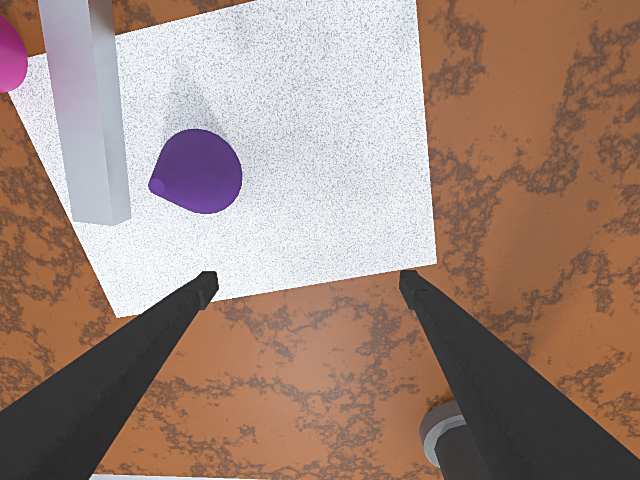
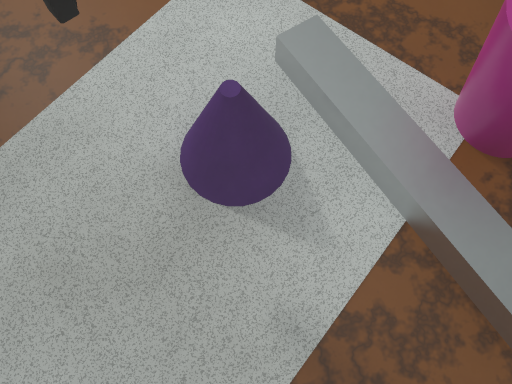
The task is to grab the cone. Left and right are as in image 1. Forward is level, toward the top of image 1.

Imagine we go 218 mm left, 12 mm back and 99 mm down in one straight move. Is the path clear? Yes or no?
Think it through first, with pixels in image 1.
Path of the gripper's tip: (308, 279) to (63, 239)
Height above the table: 123 mm to 24 mm
Nothing is in the way.
Answer: Yes
